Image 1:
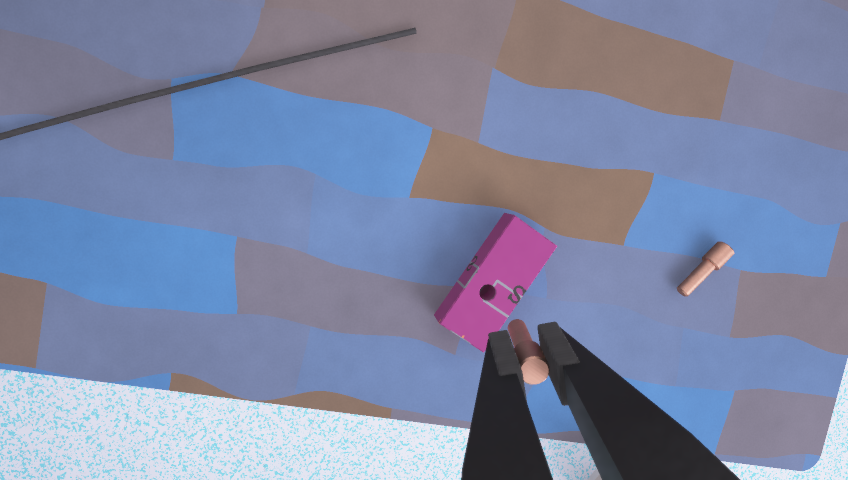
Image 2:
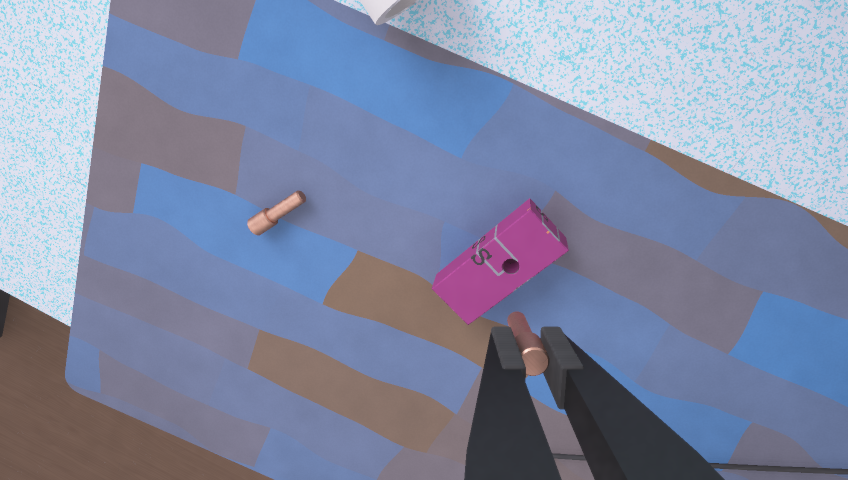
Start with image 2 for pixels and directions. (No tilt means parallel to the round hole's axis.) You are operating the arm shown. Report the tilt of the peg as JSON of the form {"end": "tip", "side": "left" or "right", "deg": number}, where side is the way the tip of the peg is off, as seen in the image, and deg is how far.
{"end": "tip", "side": "left", "deg": 10}

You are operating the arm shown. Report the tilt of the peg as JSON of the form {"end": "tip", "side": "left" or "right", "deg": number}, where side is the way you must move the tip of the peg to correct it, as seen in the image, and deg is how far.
{"end": "tip", "side": "right", "deg": 10}

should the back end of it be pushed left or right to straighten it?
left

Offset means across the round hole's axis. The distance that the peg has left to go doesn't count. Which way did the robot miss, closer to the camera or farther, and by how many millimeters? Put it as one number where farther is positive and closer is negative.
-1.6 mm

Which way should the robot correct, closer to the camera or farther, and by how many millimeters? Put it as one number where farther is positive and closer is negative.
+1.6 mm

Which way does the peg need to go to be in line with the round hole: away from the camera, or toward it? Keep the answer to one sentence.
It needs to go away from the camera.

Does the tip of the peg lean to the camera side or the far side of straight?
It leans to the far side, by 7°.

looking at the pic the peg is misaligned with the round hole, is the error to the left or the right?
to the right

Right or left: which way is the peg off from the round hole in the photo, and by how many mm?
Right, 2.4 mm
